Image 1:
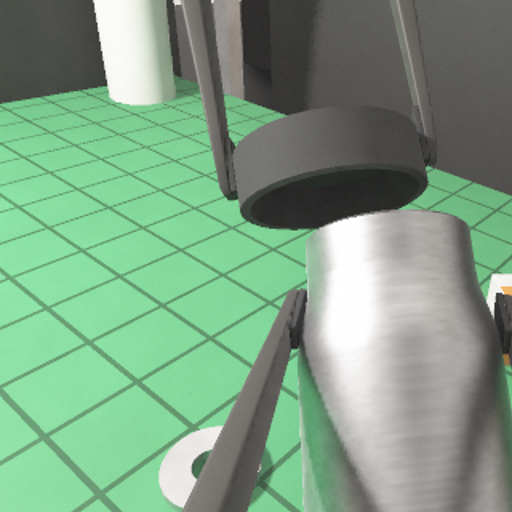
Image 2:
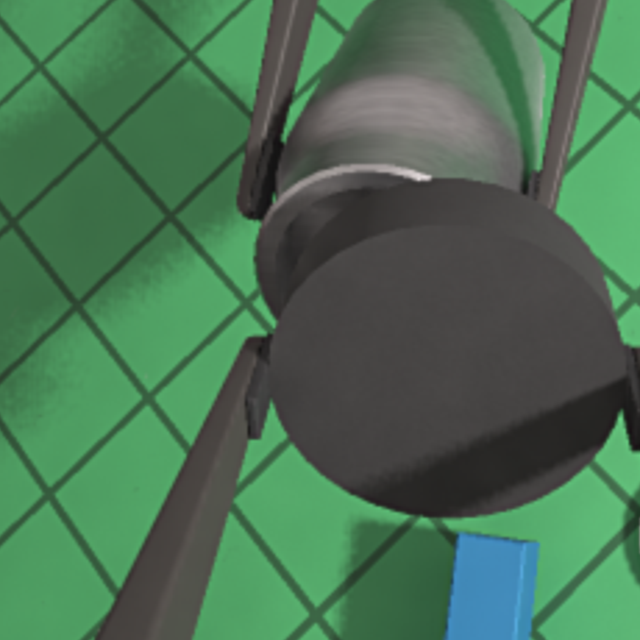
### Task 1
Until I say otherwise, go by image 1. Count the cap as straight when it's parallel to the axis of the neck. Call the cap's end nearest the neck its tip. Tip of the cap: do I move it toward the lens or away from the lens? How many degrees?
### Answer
Toward the lens, 4°
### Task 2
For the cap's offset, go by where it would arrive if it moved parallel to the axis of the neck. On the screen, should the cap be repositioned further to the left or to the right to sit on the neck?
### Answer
It should be repositioned further to the right.
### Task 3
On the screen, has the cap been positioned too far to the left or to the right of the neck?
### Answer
It has been positioned too far to the left.
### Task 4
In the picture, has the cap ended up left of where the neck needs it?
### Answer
Yes
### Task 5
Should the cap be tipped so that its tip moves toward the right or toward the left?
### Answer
Its tip should move toward the left.
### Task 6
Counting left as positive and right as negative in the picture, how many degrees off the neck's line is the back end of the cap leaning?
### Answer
6°
